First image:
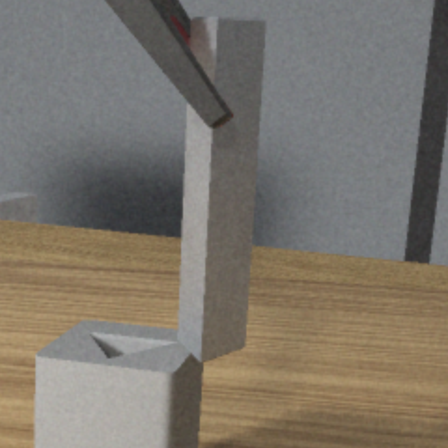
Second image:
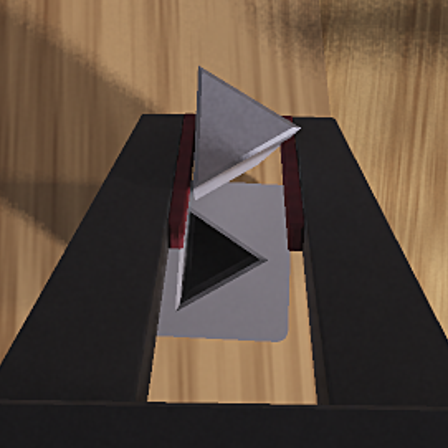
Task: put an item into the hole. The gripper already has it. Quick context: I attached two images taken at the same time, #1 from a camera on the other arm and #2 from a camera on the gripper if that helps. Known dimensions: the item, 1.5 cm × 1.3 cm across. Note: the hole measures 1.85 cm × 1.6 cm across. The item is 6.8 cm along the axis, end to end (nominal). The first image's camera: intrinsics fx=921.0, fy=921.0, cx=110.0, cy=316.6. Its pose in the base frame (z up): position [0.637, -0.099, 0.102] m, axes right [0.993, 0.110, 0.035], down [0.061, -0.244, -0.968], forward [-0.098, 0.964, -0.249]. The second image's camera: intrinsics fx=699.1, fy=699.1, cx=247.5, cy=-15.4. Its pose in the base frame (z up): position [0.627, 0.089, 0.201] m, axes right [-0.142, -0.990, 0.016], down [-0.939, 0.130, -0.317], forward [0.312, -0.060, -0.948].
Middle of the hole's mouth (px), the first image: (124, 343)
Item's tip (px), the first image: (207, 351)
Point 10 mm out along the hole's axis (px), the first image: (126, 299)
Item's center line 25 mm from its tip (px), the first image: (213, 237)
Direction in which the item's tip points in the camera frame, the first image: [-0.02, 0.95, 0.30]
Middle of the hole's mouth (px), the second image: (209, 257)
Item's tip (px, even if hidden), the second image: (216, 164)
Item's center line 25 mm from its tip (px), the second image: (220, 154)
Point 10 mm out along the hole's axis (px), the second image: (207, 260)
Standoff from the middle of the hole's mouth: 0.5 mm
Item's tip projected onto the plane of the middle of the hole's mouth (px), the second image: (216, 164)
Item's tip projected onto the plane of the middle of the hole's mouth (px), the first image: (207, 354)
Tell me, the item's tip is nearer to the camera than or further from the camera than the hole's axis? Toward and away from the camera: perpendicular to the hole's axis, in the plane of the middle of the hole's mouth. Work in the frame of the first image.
Nearer
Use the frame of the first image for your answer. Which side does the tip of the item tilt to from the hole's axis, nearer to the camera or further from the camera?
Further
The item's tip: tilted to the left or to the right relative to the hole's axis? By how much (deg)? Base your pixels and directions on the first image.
Right, 1 degree
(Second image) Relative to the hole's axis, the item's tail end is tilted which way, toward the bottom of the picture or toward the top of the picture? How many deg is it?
0 degrees
